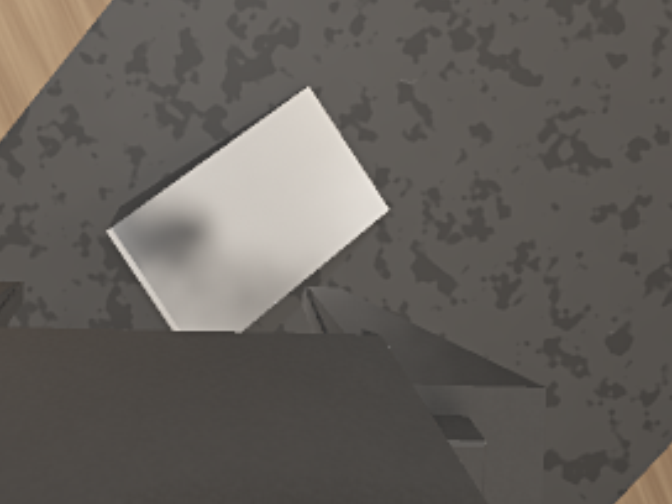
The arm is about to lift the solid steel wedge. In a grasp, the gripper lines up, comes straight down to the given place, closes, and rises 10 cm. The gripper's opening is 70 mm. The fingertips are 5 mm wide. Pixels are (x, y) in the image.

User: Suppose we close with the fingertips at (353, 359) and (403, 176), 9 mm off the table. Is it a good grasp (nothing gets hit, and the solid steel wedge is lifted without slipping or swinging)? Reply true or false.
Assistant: false
